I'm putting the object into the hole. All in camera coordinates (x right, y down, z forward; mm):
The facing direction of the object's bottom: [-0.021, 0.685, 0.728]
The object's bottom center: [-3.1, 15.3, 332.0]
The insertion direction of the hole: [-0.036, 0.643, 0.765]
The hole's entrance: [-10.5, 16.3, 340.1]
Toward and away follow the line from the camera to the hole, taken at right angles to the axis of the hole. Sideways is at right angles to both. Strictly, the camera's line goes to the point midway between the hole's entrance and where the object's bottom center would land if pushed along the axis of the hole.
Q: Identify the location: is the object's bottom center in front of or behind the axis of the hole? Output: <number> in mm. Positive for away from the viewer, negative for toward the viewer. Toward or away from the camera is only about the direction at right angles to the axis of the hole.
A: -4
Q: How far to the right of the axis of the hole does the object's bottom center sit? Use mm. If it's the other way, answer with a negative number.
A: 7
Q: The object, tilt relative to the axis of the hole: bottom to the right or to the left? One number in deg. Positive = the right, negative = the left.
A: 1
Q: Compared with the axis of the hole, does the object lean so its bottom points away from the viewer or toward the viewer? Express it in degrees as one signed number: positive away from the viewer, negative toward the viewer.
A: -3
